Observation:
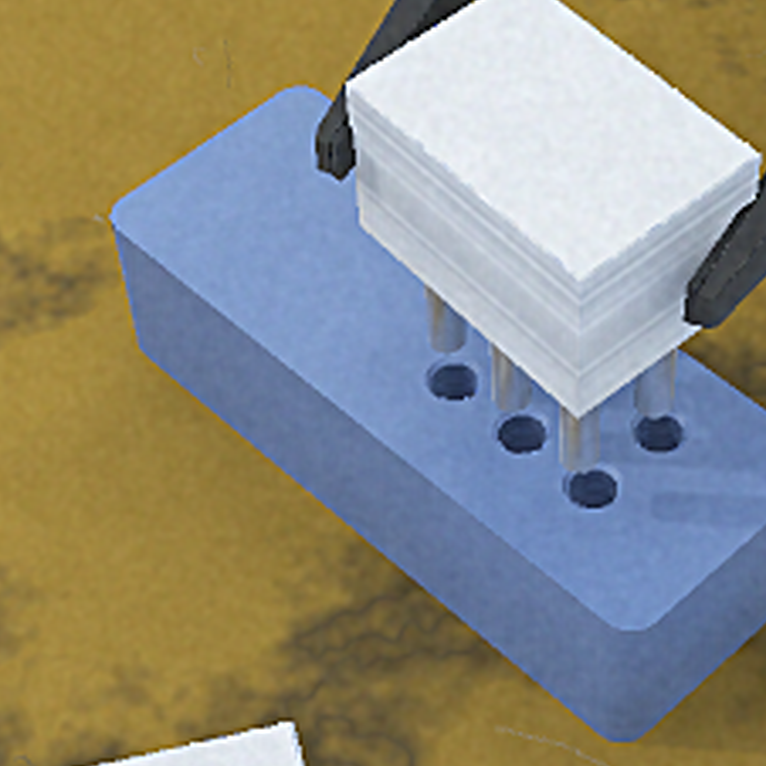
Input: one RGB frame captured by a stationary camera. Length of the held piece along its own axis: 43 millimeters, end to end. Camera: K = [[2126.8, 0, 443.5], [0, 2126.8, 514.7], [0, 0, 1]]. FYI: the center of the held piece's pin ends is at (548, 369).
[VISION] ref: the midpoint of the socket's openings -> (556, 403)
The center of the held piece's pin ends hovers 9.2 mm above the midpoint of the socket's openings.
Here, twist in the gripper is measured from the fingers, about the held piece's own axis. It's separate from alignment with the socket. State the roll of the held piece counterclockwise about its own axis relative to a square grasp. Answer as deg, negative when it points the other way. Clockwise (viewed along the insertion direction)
-19
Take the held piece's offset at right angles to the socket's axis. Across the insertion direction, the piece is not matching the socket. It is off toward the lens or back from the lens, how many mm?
Toward the lens, 2.2 mm.
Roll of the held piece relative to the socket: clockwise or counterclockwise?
Clockwise
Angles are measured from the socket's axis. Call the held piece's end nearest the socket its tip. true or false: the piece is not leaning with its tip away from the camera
false
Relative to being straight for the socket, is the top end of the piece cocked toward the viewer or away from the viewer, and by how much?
Toward the viewer, 2°
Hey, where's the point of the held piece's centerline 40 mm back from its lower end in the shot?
(549, 138)
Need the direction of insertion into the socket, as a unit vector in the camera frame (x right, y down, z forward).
[0.03, 0.58, 0.81]
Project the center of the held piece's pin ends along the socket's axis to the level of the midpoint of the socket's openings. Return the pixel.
(547, 417)
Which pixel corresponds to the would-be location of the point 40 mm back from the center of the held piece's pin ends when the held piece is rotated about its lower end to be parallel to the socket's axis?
(554, 128)
